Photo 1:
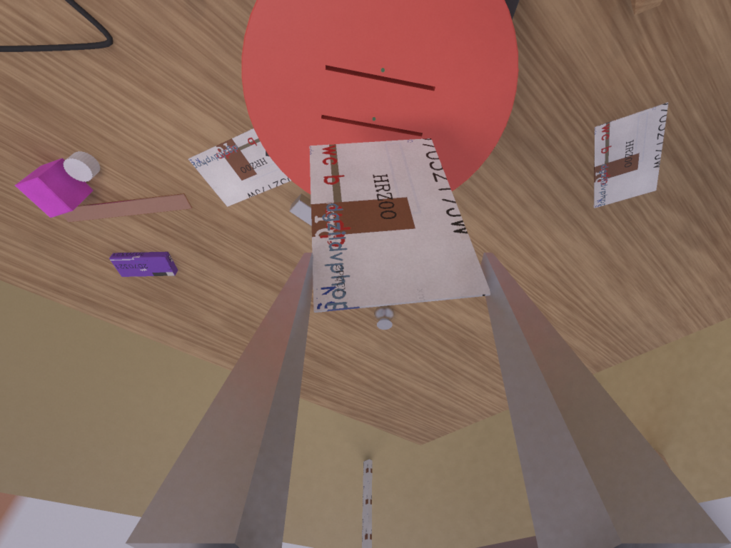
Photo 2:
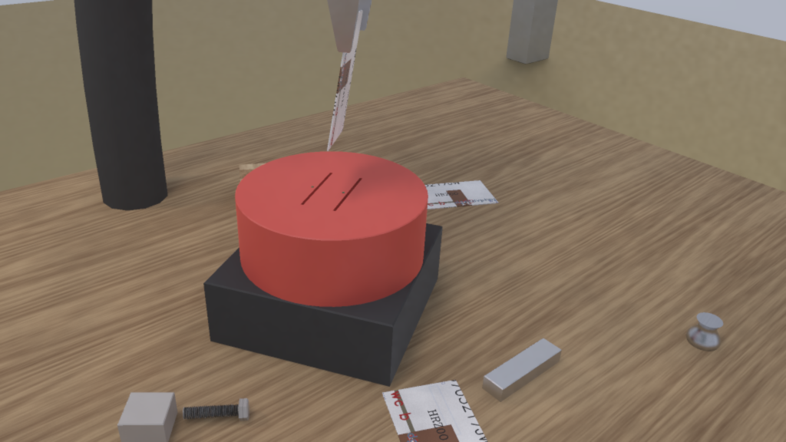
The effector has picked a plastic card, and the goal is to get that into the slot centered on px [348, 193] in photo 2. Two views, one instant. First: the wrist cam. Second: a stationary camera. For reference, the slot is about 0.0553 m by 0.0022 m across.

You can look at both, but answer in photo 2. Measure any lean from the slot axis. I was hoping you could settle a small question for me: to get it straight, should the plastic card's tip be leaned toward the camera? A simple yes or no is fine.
No
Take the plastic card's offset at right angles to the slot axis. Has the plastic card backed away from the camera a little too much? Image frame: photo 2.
Yes
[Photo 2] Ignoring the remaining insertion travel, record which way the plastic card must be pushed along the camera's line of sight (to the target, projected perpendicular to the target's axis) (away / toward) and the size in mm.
Toward, 1.2 mm
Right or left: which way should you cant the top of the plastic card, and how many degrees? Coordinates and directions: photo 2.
Left, 9 degrees
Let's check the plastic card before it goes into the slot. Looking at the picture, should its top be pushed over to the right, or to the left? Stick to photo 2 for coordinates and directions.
Left
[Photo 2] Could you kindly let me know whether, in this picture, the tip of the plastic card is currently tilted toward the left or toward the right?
The tip is tilted toward the left.
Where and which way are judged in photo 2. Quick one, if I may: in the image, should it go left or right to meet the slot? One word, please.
right
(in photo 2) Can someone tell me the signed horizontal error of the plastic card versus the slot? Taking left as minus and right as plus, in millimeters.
-9.4 mm
